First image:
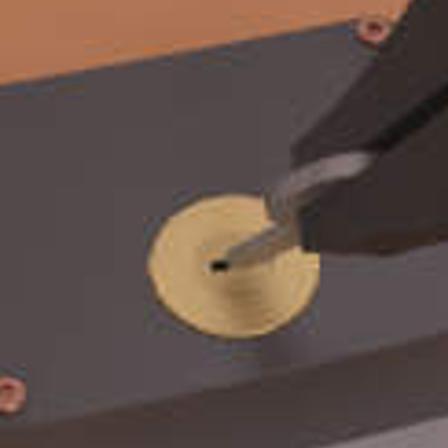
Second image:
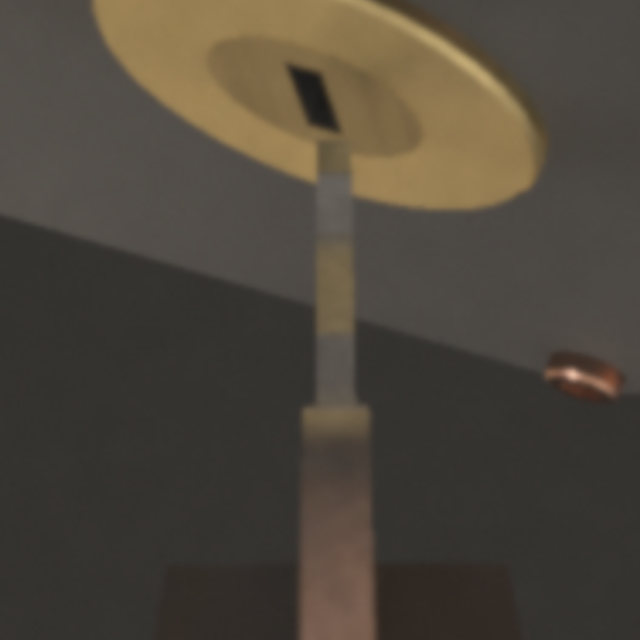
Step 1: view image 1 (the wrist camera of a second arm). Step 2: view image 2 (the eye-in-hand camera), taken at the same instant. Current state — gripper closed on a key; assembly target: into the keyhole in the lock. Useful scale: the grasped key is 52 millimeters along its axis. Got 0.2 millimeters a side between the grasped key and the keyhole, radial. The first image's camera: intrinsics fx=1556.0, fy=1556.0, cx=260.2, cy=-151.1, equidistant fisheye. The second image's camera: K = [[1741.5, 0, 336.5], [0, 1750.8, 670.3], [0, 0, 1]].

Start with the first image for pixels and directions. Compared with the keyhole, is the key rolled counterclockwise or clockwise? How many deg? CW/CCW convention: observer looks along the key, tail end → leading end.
5 degrees clockwise

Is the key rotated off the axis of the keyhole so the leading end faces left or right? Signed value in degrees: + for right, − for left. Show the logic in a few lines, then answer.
Leading end at (239, 263)
10 mm back along its center line: (269, 247)
If it were straight, that would be at (240, 228)
The difference has a component of 29.3 px right
At about 6.26 px/mm, that's 29.3 / 6.26 = 4.7 mm
Its tail end leans asin(4.7 / 10) = 28° that way, so its leading end points left
=> -28

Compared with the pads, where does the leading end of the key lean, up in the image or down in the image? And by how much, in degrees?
0 degrees

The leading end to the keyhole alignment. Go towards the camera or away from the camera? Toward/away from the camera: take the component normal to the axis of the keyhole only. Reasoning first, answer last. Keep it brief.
The first image: leading end at (239, 263), keyhole at (235, 262)
The second image: leading end at (334, 156), keyhole at (314, 99)
Let g be the gap along the axis, d the offset away from the first image's camera, and s the offset to the right in the first image
s ≈ 0.7 mm
In the first image it looks -0.1 mm out along the axis: 0.57 g + 0.82 d = -0.1
In the second image it looks 2.6 mm out along the axis: 0.93 g + 0.01 d - 0.37 s = 2.6
Solving: g = 3.1 mm, d = -2.3 mm
=> Away

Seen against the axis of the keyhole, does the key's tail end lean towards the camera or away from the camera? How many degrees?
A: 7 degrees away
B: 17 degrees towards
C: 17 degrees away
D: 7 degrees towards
B

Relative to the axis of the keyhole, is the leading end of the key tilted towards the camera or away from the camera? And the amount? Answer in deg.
17 degrees away

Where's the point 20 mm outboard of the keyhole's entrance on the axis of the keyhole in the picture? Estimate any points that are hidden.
(236, 191)

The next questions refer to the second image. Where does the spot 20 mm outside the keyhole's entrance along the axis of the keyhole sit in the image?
(204, 403)

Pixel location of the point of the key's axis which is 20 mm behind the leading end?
(335, 415)

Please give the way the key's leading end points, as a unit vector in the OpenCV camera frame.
[-0.01, -0.86, 0.51]

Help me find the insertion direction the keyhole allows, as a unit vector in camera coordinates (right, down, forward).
[0.33, -0.94, 0.08]

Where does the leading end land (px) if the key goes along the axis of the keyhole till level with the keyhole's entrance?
(351, 108)

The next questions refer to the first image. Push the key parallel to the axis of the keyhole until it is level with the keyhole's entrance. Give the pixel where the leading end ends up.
(239, 274)

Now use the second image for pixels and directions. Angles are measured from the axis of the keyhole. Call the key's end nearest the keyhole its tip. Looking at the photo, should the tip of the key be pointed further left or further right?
It should be pointed further right.

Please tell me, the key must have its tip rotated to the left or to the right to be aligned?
To the right.
